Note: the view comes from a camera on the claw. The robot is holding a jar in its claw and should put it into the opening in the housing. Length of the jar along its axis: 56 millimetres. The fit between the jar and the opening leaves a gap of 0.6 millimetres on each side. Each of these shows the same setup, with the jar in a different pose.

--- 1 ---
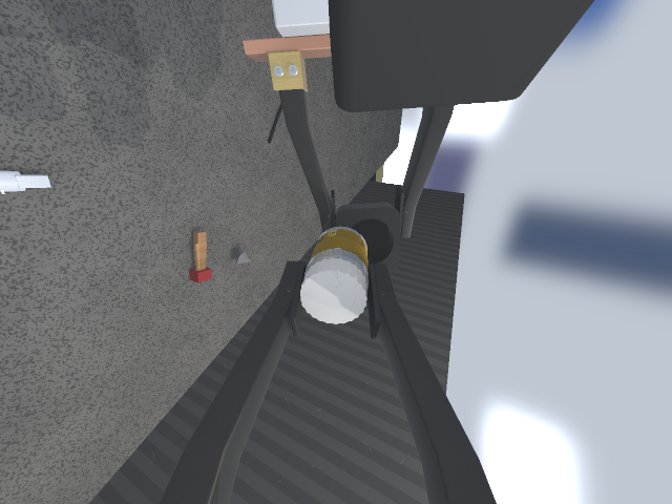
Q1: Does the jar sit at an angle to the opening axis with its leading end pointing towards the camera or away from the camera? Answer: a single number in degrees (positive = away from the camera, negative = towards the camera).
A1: -5
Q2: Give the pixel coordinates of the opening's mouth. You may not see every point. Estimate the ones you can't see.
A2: (369, 242)

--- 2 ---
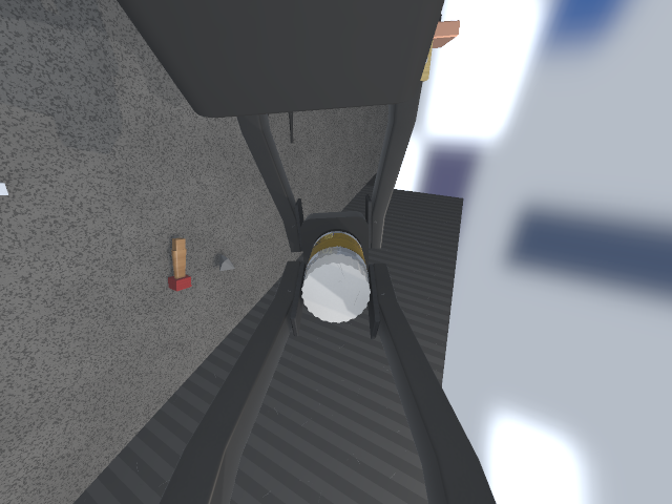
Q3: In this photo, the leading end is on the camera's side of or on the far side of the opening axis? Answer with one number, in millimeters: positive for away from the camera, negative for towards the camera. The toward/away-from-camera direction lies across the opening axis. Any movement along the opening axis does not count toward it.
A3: 0.0
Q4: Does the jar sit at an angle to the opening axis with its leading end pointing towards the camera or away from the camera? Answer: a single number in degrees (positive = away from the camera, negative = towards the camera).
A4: 0
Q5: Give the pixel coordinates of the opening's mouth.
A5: (337, 253)

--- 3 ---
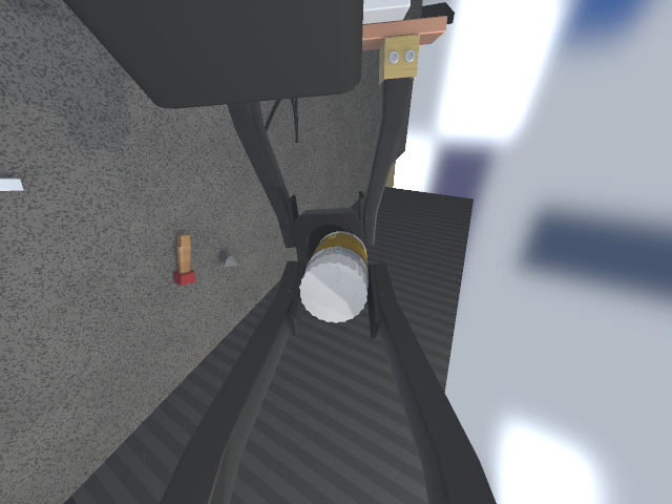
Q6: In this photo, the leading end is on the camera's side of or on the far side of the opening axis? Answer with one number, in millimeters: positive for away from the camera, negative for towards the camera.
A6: 0.8
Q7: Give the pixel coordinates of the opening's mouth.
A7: (329, 249)

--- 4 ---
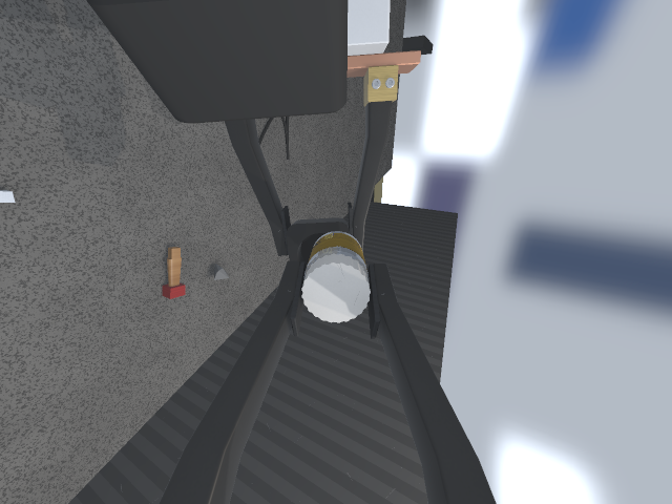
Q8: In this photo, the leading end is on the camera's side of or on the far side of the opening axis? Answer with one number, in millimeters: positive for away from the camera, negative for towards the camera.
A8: -7.0
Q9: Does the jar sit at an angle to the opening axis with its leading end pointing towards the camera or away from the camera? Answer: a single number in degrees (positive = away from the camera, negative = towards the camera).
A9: -4
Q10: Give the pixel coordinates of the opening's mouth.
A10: (321, 256)

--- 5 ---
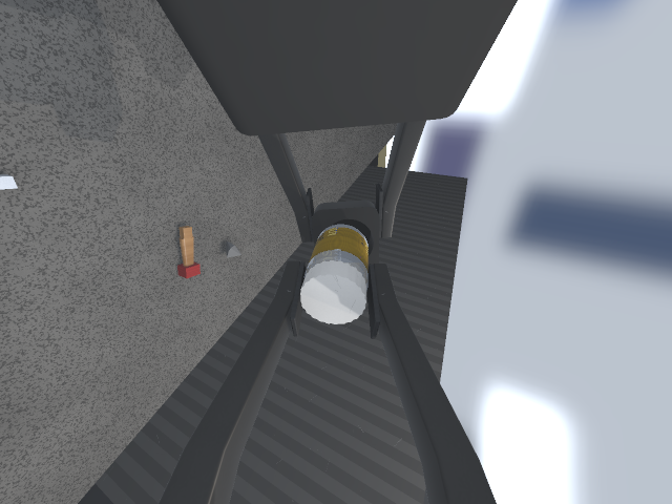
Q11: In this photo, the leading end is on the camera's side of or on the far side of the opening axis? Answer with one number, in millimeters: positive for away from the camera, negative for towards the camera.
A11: -1.2
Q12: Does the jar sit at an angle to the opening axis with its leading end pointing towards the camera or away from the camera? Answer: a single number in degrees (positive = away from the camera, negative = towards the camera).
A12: -7
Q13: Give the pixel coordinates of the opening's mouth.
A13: (348, 243)

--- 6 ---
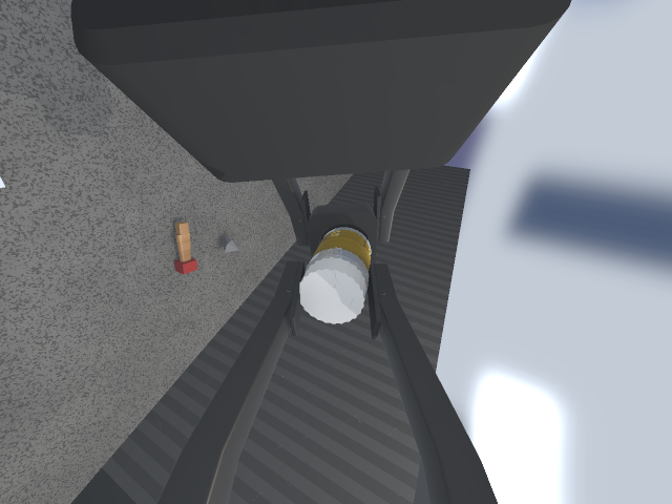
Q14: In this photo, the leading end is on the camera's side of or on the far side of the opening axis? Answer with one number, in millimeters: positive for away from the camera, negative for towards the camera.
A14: -0.1
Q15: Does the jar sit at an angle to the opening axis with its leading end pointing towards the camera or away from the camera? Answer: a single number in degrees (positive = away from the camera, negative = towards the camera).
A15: 1
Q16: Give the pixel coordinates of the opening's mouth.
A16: (344, 248)

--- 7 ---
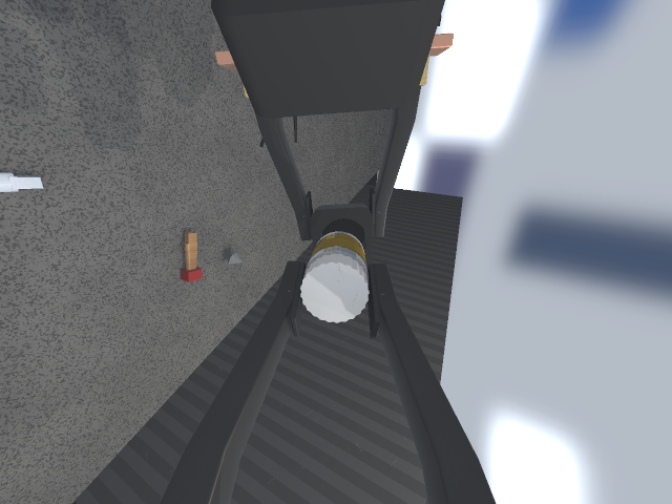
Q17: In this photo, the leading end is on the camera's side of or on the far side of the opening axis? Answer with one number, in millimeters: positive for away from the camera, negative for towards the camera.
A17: 3.3
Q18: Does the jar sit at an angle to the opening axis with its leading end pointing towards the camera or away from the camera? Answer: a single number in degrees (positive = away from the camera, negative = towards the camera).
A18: 0
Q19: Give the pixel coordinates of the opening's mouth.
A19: (343, 241)

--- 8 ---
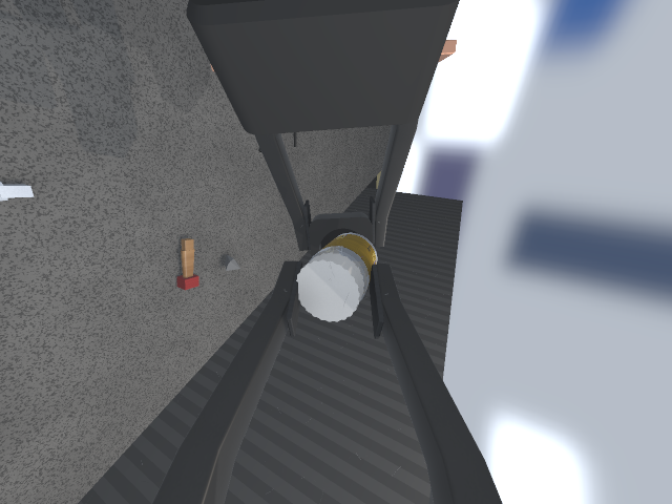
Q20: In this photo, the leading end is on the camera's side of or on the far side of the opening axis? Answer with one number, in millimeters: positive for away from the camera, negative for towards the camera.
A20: -0.9
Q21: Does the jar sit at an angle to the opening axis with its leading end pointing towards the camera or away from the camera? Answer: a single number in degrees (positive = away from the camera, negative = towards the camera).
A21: 3
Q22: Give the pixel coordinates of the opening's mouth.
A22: (343, 252)
